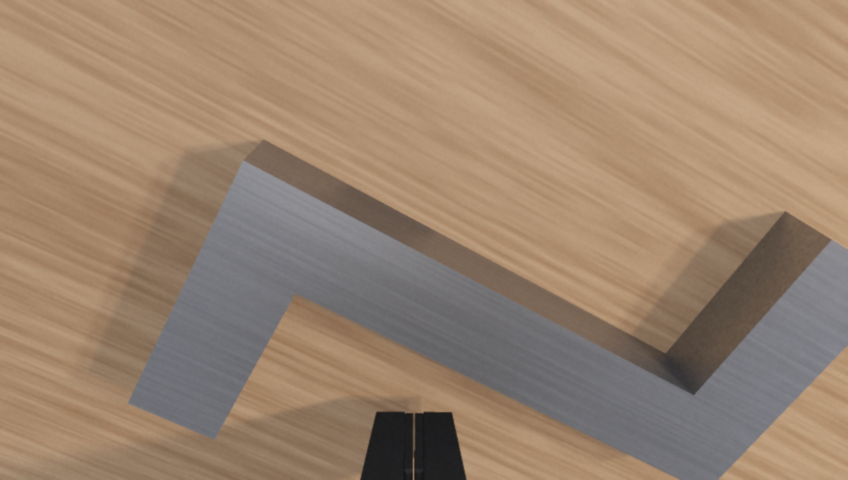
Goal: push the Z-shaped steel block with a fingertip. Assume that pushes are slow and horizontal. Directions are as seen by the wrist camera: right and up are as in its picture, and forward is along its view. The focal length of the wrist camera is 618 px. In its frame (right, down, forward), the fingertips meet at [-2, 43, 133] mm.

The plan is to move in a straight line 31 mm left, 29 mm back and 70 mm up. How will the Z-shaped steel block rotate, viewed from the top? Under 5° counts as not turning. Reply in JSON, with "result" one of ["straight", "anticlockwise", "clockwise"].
{"result": "clockwise"}

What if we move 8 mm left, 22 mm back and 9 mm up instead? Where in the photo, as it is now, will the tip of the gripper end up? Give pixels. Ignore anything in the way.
[367, 432]
